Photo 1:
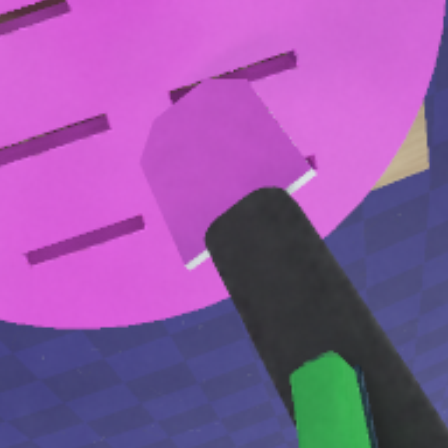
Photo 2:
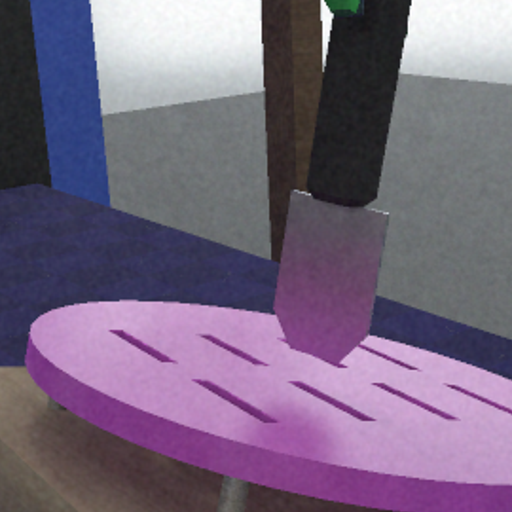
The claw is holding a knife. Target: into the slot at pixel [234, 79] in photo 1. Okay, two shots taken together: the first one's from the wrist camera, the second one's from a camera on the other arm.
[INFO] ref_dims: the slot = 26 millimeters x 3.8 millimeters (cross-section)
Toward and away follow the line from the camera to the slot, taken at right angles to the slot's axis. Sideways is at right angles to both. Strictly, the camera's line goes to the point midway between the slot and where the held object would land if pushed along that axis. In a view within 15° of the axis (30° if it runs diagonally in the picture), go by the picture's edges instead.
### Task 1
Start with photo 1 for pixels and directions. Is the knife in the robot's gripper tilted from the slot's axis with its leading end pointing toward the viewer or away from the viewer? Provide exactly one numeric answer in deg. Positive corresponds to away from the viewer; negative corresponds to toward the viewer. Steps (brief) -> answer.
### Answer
If it were straight, the knife would be seen about 29° from end-on
It's seen about 36° from end-on
Its back end leans 36 - 29 = 7° away from the viewer, so its leading end points toward the viewer
So: -7
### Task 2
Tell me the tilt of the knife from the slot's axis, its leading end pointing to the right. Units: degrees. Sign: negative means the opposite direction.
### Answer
-1
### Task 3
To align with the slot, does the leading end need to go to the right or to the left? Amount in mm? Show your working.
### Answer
Leading end at [180, 100], slot at [234, 79]
Gap along the axis ≈ 6.6 mm
Pushed straight in, it lands at [172, 85]
Its miss has a component of 56.2 px to the left
Scale that way ≈ 5.21 px/mm
Offset = 56.2 / 5.21 = 10.8 mm
So: 10.8 mm right
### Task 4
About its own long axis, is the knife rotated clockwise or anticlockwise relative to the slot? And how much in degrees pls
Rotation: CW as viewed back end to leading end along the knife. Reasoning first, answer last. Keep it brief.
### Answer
Across its leading end, its midline runs from [154, 121] to [207, 79]
Matched to the slot, that would run from [148, 112] to [212, 89]
So it's rolled about 23° anticlockwise
So: 23° anticlockwise
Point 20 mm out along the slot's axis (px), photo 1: [268, 127]
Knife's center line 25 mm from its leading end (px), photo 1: [227, 180]
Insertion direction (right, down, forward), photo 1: [-0.23, -0.43, 0.87]
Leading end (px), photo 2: [314, 355]
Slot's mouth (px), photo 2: [330, 400]
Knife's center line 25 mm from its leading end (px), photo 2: [332, 247]
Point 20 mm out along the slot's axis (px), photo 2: [350, 310]
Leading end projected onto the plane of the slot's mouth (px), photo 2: [308, 383]
